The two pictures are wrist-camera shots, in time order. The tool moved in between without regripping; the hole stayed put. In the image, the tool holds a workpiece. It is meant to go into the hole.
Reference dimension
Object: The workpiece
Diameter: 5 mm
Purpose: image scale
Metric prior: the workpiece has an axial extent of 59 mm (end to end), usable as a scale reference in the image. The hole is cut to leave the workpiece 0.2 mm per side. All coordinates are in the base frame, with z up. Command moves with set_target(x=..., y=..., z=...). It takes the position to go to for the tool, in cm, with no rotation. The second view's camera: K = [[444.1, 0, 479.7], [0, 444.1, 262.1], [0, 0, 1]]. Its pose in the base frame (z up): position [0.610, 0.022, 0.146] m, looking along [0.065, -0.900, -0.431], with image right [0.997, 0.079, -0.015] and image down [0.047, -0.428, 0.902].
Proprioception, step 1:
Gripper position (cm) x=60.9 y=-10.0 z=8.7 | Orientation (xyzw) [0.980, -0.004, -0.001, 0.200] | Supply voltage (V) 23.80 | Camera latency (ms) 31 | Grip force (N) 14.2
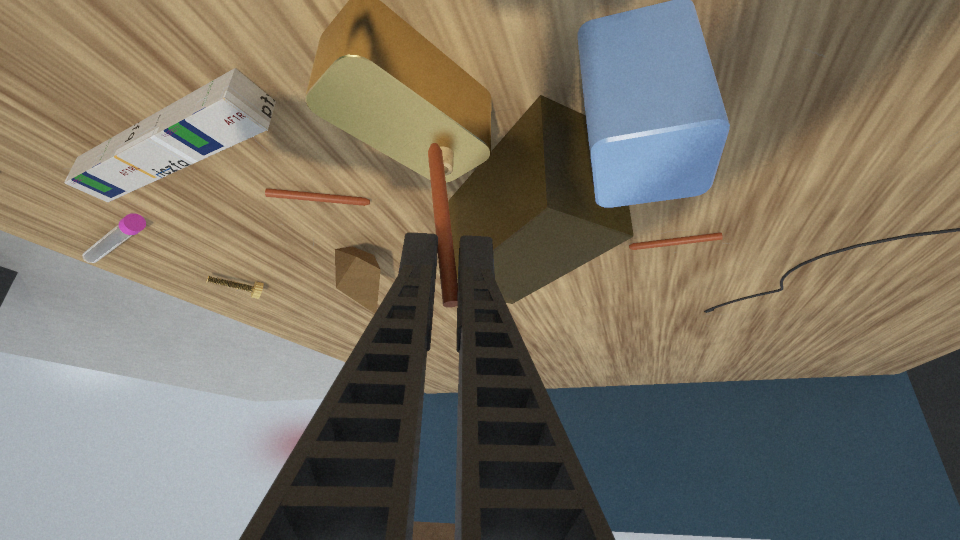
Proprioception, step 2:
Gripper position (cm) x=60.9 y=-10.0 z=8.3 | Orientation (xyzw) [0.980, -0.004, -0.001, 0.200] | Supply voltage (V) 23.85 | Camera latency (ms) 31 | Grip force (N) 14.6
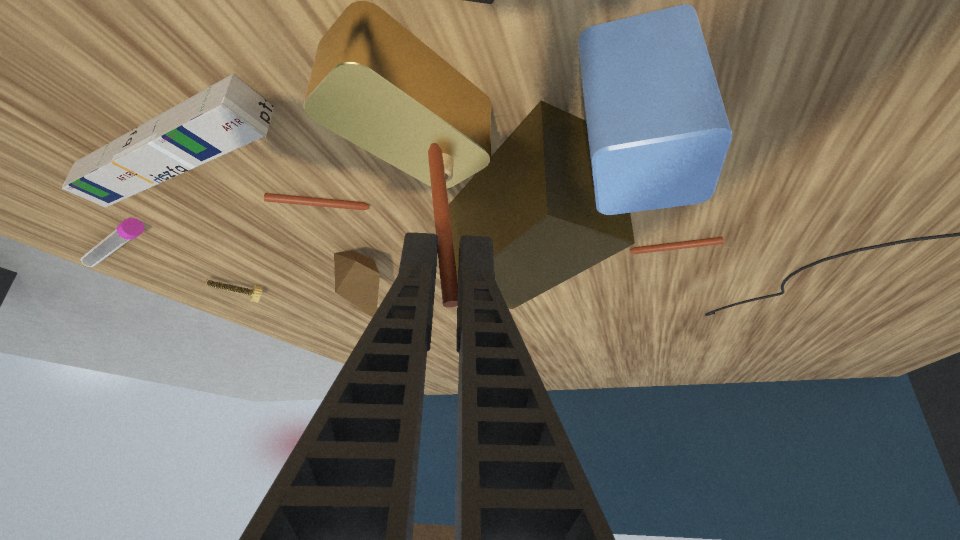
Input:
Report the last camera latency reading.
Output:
31 ms
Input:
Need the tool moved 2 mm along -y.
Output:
set_target(x=60.9, y=-10.2, z=8.3)
